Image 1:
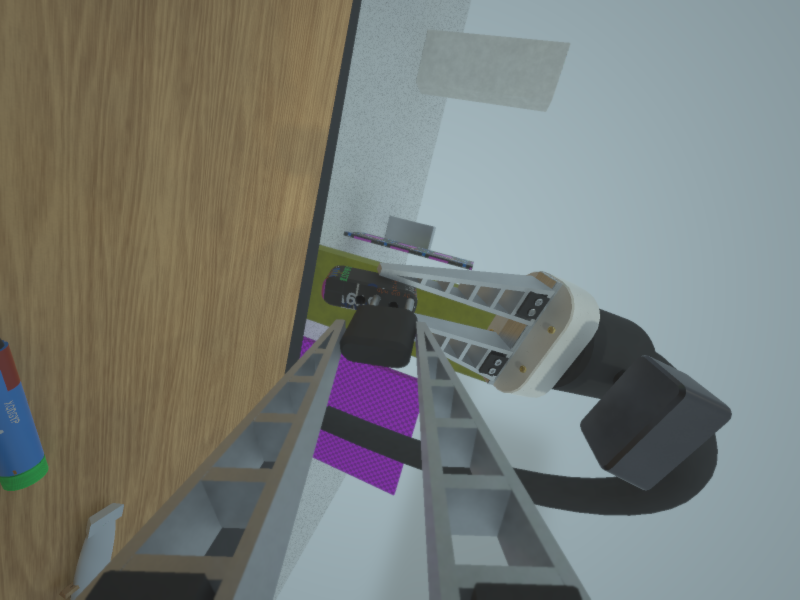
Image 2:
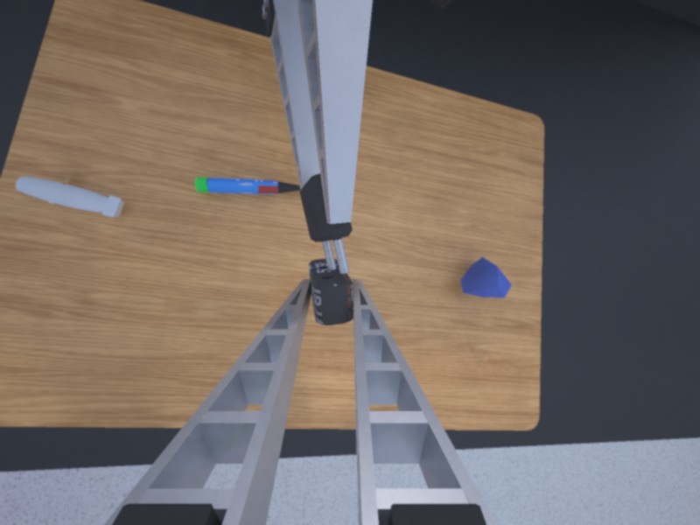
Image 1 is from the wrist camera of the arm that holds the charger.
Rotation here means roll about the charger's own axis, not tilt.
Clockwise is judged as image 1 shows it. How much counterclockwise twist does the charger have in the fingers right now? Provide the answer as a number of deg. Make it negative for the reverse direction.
1
